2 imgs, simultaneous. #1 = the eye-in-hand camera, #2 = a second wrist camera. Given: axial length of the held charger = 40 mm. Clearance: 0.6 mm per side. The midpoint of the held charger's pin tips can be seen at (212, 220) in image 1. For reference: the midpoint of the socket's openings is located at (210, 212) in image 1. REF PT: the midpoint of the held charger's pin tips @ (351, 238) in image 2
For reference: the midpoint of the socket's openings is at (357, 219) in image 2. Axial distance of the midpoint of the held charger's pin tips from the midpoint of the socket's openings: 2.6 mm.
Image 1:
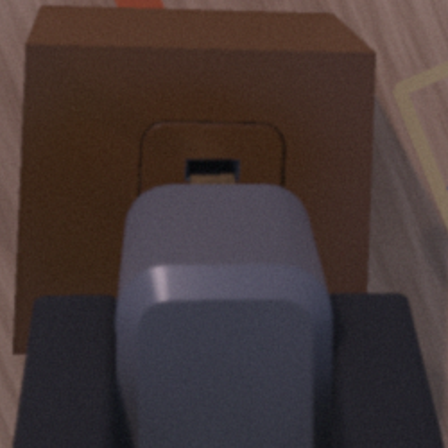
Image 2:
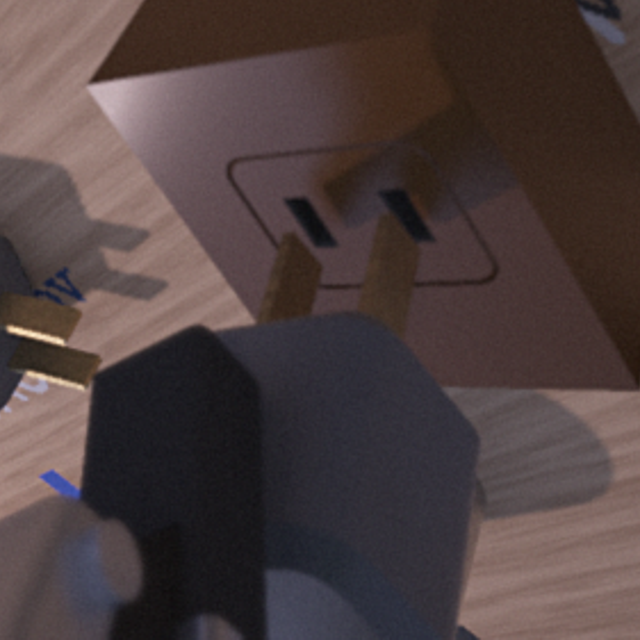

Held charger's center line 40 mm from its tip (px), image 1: (225, 408)
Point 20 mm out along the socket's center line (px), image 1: (225, 275)
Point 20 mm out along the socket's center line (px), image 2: (296, 376)
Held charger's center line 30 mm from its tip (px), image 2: (283, 509)
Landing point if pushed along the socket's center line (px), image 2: (358, 219)
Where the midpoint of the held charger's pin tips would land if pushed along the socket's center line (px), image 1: (210, 213)
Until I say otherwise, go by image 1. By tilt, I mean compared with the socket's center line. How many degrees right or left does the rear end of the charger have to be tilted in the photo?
4.7° right.
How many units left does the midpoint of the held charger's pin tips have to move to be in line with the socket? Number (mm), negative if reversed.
0.0
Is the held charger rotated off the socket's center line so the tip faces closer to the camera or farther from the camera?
Closer
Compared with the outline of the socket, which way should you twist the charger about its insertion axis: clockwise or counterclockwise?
Twist it clockwise.
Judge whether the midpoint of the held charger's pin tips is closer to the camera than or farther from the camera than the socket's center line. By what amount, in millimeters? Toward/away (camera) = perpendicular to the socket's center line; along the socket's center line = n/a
Farther, 0.1 mm
